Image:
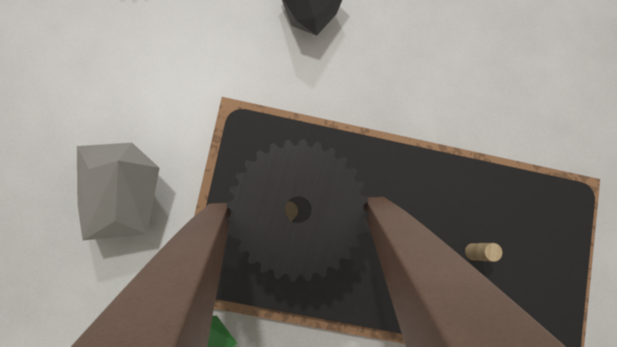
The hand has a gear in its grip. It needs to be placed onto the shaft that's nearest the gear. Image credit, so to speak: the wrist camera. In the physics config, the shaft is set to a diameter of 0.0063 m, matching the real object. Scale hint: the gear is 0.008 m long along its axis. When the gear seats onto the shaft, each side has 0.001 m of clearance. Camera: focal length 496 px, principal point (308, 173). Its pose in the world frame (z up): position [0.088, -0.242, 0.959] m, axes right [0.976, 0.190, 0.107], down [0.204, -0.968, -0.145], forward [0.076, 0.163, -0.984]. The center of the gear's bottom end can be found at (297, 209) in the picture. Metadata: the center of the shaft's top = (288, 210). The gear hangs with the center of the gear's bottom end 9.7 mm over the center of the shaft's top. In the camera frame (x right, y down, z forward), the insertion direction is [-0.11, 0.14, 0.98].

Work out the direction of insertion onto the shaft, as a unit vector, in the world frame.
[0.00, 0.00, -1.00]
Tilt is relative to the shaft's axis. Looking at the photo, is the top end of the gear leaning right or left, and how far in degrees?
Left, 4°
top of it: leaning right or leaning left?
left
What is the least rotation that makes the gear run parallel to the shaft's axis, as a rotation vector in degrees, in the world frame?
[-6, 3, 0]
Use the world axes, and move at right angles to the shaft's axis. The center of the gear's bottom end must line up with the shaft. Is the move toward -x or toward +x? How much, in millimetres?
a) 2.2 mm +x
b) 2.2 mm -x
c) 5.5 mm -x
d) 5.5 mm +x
b
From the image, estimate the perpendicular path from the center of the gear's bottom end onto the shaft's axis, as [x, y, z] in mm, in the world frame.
[-2.2, -0.2, 0.0]
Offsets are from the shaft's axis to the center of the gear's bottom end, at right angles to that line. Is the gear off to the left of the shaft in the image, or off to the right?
It's off to the right.
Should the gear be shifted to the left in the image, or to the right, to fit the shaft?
It should be shifted to the left.
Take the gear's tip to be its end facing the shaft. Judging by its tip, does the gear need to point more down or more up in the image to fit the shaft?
down
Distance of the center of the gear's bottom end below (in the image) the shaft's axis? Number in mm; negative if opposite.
0.2
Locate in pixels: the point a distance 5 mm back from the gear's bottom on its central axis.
(297, 209)
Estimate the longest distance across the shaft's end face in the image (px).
19 px
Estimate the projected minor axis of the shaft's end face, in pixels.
18 px
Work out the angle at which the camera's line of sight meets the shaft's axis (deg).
6°
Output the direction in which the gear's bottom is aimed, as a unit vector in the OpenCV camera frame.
[-0.04, 0.05, 1.00]
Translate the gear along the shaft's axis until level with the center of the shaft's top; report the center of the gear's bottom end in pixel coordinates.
(295, 211)
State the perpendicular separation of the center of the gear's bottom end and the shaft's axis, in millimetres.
2.2 mm
